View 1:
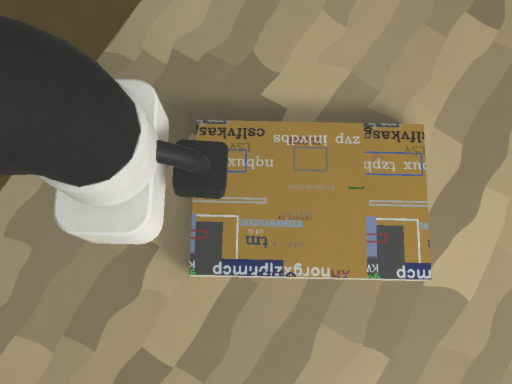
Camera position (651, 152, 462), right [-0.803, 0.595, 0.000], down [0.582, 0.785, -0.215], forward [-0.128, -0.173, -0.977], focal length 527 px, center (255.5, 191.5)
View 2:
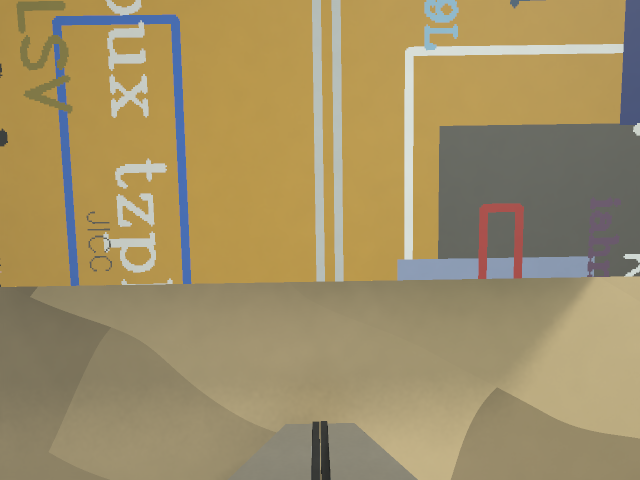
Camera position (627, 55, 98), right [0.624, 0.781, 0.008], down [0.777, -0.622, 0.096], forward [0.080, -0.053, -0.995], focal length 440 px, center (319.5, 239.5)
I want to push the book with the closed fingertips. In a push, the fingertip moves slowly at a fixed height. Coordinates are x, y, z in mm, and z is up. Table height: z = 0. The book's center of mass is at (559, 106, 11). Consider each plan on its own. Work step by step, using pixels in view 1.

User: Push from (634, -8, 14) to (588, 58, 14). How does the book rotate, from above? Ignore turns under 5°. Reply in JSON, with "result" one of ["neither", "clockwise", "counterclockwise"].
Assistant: Center of mass: (308, 199)
Path: (163, 147) to (249, 176)
Looking along the push, its line passes 3 mm left of the center of mass.
That leaves almost no lever to turn it.
Answer: {"result": "neither"}

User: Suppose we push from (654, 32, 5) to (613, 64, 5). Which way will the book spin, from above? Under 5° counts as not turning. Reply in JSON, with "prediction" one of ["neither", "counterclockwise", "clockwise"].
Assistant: Center of mass: (308, 199)
Path: (172, 198) to (230, 199)
The line of the push goes through the center of mass.
That leaves almost no lever to turn it.
Answer: {"prediction": "neither"}
